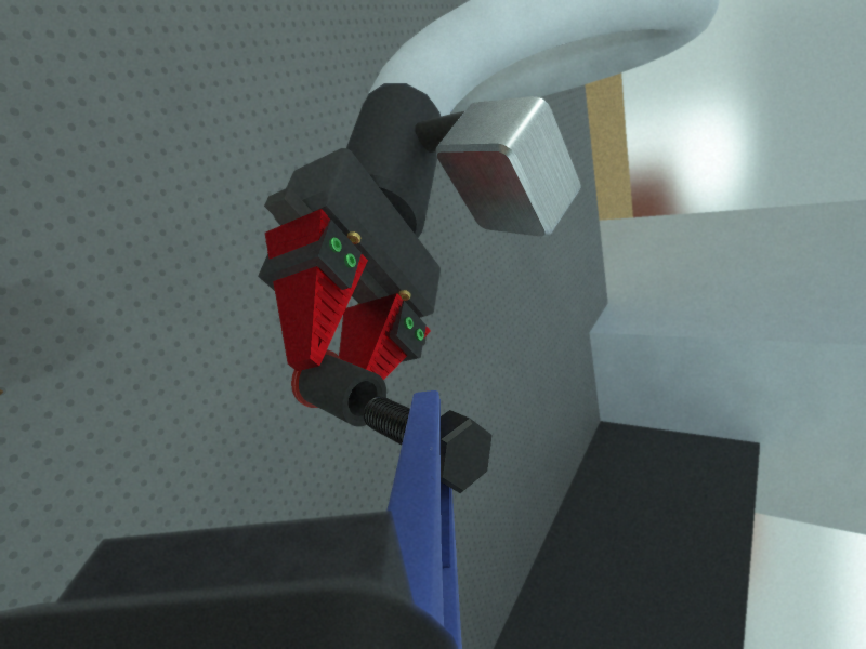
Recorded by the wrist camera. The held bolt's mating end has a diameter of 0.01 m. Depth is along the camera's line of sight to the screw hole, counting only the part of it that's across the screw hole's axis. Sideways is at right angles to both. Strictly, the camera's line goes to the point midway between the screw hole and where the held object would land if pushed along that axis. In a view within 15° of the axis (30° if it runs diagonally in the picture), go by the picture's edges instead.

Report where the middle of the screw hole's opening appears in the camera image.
x=365, y=399
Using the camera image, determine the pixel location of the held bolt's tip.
x=377, y=412
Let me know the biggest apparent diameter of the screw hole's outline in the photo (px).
37
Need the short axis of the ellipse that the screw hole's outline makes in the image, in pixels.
27
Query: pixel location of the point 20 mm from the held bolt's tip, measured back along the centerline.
x=415, y=431
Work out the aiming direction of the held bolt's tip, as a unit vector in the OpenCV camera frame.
[-0.59, -0.12, 0.80]
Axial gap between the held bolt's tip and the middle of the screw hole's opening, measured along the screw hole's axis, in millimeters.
9 mm
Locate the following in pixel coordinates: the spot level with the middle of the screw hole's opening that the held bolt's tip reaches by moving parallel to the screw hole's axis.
x=359, y=403
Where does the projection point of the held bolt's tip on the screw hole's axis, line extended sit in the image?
x=383, y=407
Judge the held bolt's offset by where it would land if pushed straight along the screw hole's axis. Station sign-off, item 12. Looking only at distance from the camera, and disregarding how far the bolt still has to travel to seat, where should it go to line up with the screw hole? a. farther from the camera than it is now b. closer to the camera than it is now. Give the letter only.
a
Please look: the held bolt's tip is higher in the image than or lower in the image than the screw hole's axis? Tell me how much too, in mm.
2 mm lower
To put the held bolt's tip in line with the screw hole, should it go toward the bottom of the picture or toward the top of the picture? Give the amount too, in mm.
2 mm up
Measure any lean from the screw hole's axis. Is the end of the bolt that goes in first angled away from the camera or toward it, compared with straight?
away
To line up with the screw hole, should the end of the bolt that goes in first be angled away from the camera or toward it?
toward
